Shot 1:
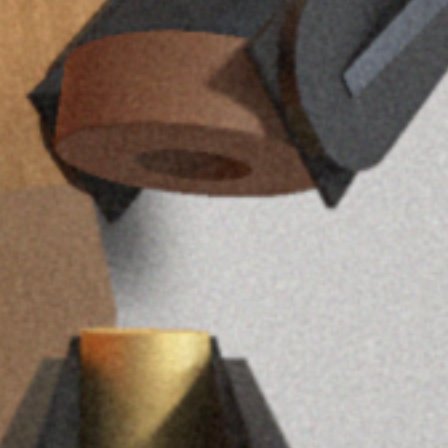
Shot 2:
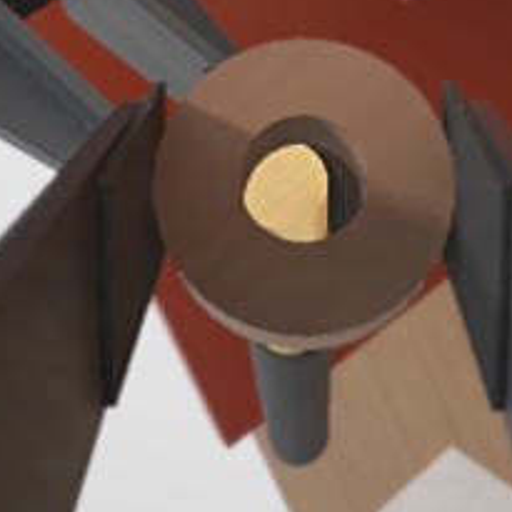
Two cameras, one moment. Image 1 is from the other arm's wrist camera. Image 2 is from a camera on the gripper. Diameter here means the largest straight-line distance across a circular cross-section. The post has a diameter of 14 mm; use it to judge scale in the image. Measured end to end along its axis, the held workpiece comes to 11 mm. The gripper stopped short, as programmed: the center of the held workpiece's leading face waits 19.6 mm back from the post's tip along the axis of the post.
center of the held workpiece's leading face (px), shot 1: (192, 165)
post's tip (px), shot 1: (145, 330)
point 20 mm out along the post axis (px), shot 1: (148, 149)
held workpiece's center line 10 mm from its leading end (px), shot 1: (200, 88)
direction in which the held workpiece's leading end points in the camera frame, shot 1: [-0.11, 0.97, -0.21]
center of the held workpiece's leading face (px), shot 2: (303, 201)
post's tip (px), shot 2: (279, 182)
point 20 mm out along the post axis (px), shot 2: (274, 115)
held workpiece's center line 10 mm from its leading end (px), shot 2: (303, 177)
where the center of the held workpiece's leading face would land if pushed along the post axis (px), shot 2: (305, 260)
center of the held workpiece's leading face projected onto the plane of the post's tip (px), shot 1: (190, 327)

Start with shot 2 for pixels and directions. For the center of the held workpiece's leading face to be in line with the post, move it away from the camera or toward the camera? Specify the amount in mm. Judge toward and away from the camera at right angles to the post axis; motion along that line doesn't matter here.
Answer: 11.9 mm away

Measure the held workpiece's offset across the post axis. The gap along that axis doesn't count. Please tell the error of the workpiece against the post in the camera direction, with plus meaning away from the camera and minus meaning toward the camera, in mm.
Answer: -11.9 mm

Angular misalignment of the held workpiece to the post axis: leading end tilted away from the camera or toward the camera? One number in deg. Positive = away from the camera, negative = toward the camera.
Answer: 8.7

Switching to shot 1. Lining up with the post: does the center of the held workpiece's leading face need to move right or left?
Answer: left

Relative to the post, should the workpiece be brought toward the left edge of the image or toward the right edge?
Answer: It should be brought toward the left edge.

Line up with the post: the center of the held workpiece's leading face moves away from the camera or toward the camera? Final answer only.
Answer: toward

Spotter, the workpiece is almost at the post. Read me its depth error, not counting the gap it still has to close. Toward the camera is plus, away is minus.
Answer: -11.1 mm
